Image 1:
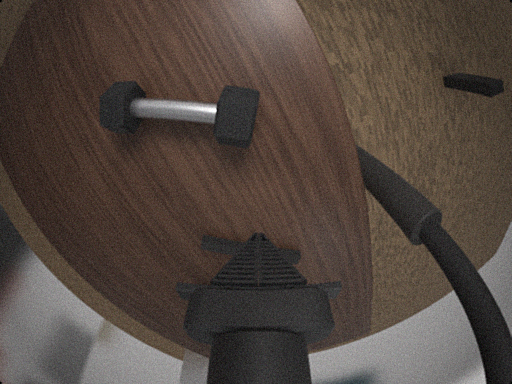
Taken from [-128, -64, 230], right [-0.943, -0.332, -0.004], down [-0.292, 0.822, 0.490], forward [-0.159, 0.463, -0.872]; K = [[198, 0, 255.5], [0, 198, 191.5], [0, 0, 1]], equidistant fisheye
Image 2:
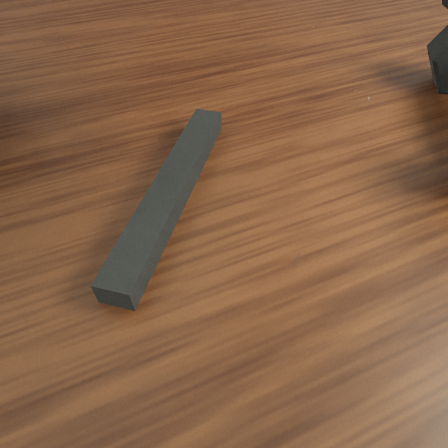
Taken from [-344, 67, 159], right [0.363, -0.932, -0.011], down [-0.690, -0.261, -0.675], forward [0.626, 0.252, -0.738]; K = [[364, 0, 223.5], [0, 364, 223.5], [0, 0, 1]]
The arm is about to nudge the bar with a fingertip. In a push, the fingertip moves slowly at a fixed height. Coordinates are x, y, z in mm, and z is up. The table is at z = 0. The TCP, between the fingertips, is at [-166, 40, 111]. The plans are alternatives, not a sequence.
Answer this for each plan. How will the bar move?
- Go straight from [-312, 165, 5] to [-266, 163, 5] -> It slides along with almost no turn.
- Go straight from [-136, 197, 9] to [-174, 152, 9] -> It slides, and turns clockwise by about 20° (seen from above).
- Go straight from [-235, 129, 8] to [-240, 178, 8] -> It slides, and turns clockwise by about 25° (seen from above).
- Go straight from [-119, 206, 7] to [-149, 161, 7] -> It slides, and turns clockwise by about 15° (seen from above).
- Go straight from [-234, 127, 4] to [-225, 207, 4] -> It slides, and turns clockwise by about 45° (seen from above).
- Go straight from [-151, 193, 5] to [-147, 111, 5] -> It slides, and turns clockwise by about 40° (seen from above).
